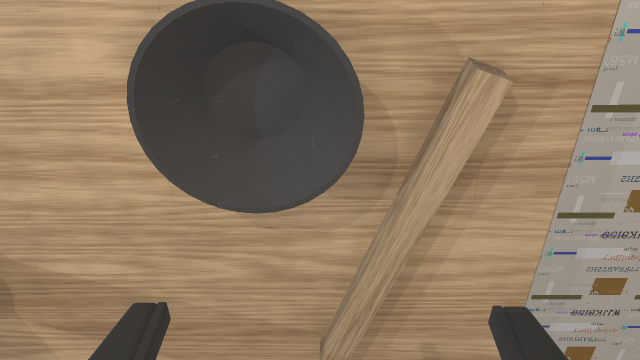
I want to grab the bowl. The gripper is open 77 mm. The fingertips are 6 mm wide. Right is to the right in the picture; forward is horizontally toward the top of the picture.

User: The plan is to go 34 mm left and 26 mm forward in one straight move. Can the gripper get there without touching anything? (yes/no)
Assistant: yes
